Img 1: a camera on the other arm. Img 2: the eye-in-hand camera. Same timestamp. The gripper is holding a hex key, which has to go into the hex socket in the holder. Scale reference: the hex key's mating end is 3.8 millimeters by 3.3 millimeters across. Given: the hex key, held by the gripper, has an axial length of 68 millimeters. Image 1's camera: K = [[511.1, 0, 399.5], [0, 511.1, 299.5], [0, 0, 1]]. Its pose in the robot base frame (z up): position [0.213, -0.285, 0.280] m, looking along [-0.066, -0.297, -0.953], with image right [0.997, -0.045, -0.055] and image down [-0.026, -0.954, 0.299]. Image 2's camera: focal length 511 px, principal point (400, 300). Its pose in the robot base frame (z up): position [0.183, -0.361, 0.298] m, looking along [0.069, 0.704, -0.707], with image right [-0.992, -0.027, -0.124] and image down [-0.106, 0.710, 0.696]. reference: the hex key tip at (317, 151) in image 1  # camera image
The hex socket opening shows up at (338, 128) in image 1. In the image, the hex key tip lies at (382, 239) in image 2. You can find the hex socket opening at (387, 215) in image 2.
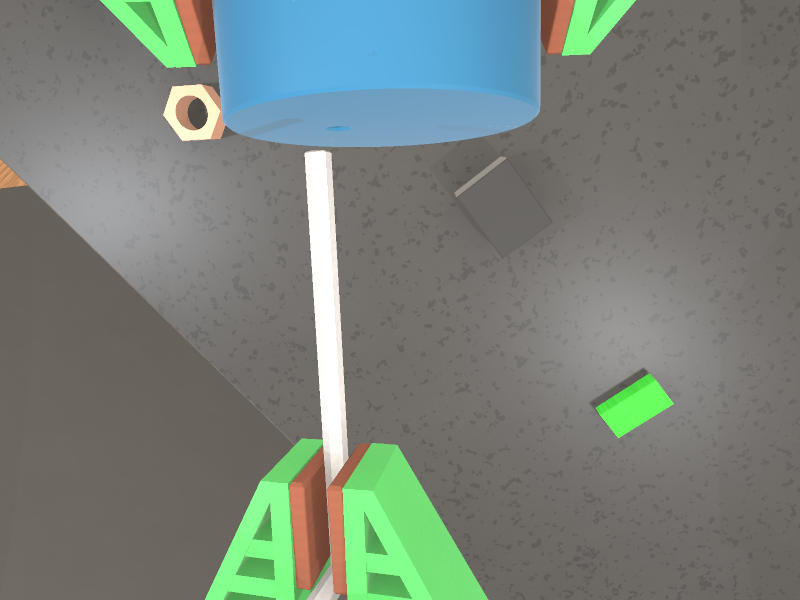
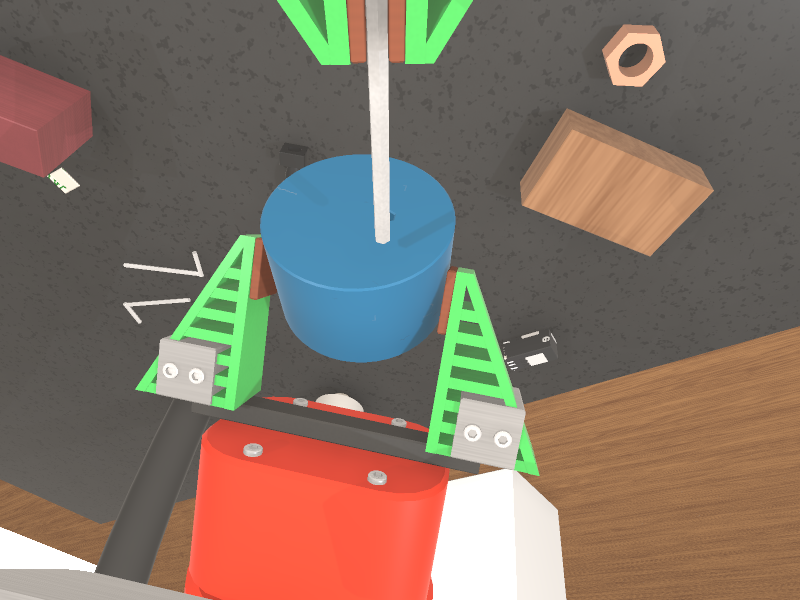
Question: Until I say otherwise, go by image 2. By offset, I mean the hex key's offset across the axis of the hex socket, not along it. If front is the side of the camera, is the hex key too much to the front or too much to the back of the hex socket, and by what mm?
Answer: Too much to the front, 13.5 mm.

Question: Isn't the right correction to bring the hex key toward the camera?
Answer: No

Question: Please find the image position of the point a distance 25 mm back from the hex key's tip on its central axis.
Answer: (380, 150)

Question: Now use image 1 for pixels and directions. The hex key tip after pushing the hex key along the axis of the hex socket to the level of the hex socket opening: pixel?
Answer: (315, 112)

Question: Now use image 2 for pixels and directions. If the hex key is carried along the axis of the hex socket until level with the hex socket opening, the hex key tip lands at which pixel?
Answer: (382, 254)

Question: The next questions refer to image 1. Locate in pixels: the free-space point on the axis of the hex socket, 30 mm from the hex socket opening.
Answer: (348, 303)

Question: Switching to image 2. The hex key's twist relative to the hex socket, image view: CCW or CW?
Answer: CCW

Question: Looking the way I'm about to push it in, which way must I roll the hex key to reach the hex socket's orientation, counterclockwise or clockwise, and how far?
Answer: Clockwise, 20.1°.

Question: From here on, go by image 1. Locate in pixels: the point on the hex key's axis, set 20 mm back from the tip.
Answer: (326, 288)

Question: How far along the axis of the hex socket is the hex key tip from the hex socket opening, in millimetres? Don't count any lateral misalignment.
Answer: 5.4 mm

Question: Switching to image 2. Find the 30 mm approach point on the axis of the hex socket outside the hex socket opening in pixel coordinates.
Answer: (385, 112)

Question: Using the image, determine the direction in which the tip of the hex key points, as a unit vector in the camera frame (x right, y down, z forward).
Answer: [-0.01, 0.60, 0.80]
